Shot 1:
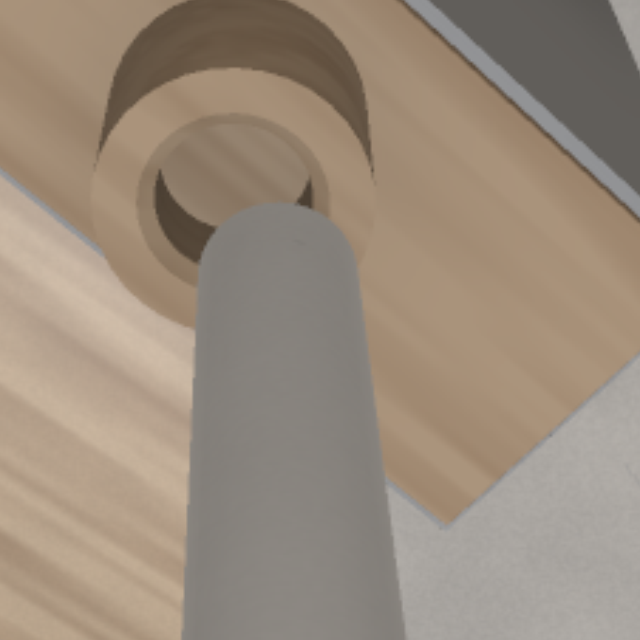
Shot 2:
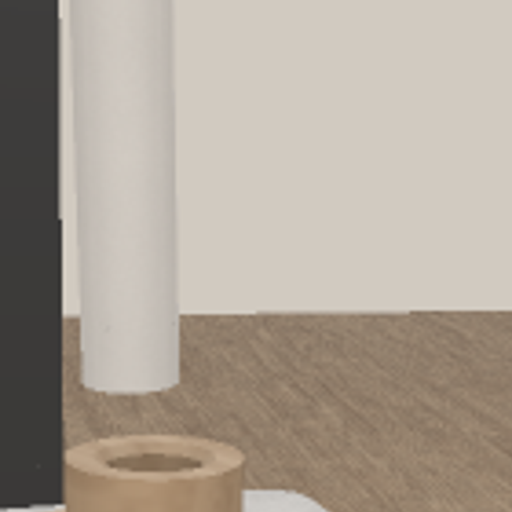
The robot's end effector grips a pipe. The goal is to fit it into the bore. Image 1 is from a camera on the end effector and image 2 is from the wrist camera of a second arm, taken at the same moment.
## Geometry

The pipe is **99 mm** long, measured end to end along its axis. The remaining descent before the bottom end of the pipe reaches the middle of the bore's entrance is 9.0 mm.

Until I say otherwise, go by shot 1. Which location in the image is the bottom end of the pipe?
(278, 278)
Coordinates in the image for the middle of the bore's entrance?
(233, 206)
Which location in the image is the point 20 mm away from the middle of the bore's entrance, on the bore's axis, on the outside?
(228, 315)
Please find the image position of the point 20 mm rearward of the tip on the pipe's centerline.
(282, 388)
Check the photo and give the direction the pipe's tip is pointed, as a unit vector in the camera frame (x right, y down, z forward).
[-0.02, -0.51, 0.86]
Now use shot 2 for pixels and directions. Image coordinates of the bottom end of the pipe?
(131, 381)
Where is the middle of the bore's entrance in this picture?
(154, 456)
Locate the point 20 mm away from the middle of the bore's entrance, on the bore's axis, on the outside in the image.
(155, 298)
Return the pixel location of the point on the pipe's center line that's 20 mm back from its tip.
(127, 222)
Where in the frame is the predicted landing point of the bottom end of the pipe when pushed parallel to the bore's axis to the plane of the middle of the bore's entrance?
(131, 450)
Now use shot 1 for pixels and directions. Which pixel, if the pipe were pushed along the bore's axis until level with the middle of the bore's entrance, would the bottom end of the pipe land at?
(278, 231)
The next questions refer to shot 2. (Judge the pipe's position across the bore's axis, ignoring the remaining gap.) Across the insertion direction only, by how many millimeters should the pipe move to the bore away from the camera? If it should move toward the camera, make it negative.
-2.8 mm
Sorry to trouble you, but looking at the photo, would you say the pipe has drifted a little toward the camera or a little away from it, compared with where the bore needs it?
away
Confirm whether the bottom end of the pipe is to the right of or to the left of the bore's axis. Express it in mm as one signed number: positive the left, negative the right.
+3.0
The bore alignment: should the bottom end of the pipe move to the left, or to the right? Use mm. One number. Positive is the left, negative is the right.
-3.0
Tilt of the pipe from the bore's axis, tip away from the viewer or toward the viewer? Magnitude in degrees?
2 degrees away
